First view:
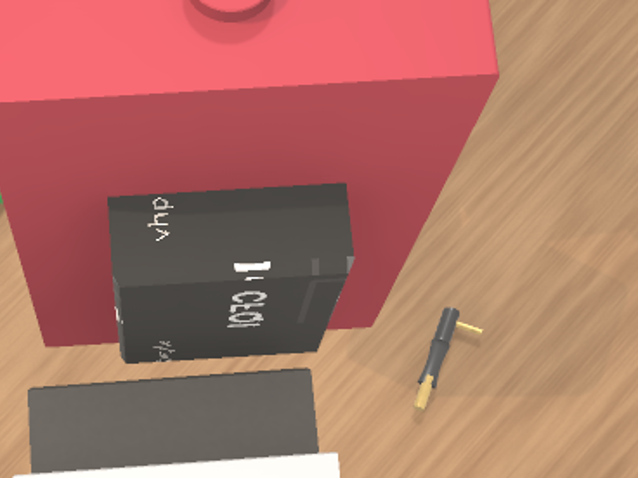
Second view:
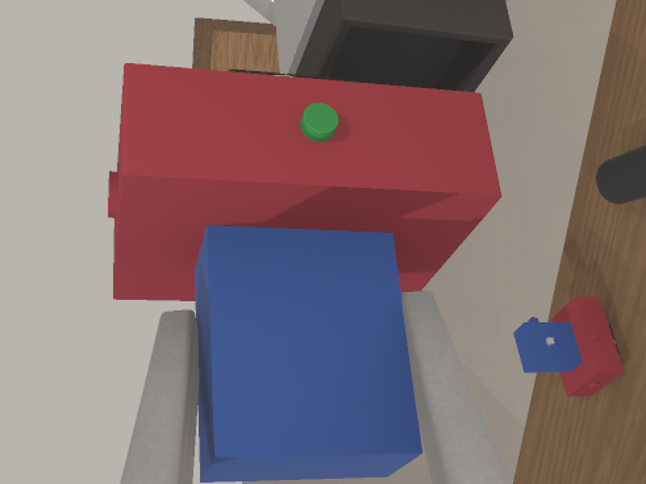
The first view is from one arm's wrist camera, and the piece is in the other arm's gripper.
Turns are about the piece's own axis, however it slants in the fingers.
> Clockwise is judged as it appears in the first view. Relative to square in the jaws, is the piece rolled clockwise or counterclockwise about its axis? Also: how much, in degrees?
Counterclockwise, 15 degrees
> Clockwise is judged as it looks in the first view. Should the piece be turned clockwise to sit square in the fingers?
Yes
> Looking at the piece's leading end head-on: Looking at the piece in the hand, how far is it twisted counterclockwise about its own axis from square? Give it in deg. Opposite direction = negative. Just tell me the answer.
15
